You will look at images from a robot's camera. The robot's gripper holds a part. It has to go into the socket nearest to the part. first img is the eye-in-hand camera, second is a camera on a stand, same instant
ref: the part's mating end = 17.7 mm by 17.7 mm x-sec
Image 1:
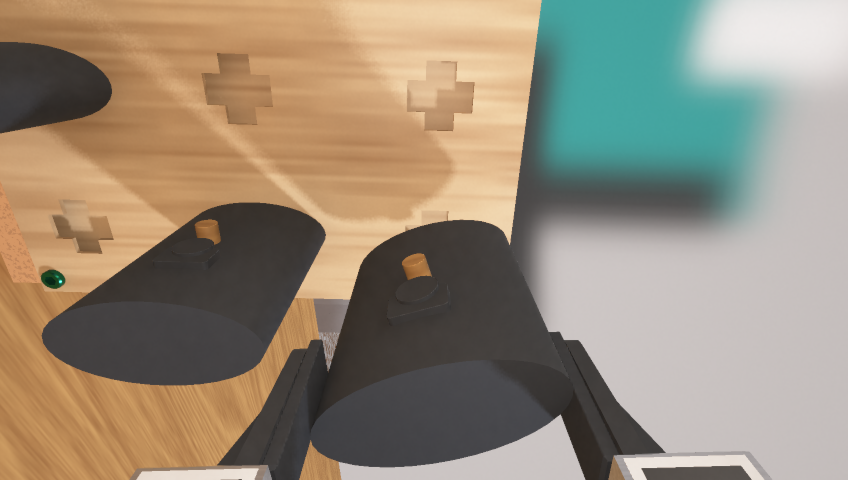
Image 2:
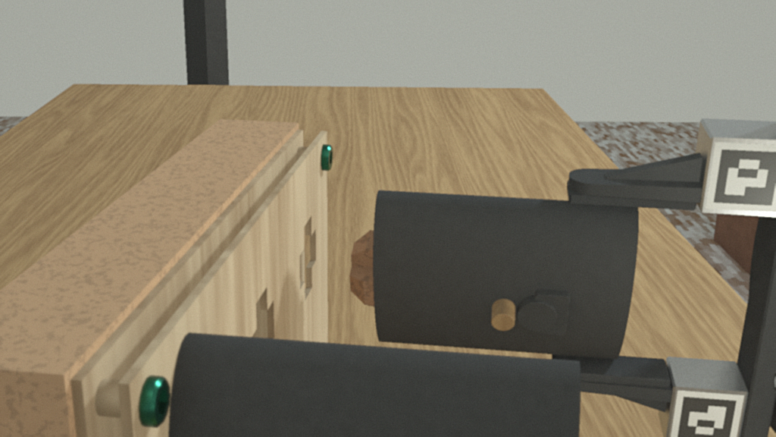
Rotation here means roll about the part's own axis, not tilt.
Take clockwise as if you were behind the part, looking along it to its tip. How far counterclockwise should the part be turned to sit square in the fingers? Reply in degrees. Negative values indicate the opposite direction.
-15

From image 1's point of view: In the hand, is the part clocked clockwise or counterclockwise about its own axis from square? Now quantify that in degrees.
Counterclockwise, 15 degrees

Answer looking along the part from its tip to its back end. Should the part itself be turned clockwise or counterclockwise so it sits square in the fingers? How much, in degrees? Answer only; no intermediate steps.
Counterclockwise, 15 degrees
